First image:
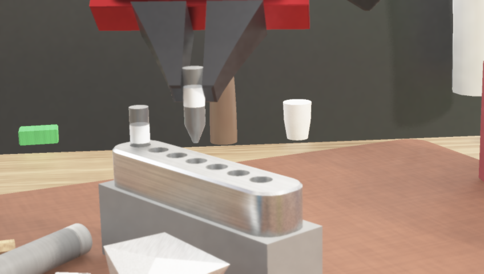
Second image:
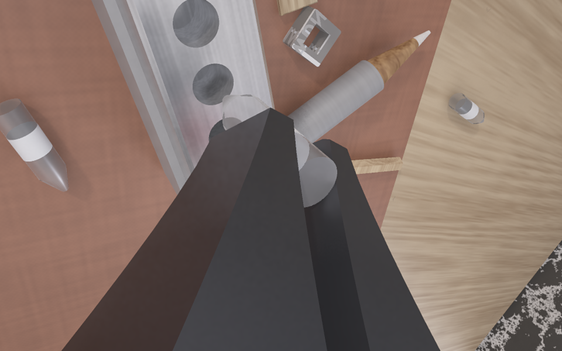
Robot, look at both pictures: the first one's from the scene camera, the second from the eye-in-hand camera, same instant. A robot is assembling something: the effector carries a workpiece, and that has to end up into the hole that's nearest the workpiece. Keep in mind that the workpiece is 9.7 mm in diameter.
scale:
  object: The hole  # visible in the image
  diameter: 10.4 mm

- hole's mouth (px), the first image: (196, 160)
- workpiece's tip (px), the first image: (195, 142)
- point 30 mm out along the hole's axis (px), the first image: (194, 97)
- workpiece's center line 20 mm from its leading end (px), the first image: (194, 100)
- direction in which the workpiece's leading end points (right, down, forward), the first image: [0.03, 0.97, 0.23]
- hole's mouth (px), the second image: (213, 84)
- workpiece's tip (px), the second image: (227, 100)
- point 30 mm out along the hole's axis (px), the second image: (273, 142)
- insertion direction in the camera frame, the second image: [-0.48, -0.51, 0.72]
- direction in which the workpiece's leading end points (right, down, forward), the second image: [-0.48, -0.51, 0.71]
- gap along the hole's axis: 8.8 mm
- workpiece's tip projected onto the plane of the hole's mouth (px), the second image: (212, 85)
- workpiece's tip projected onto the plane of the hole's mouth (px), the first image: (196, 160)
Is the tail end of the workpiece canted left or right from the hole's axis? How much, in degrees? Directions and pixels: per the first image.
0°
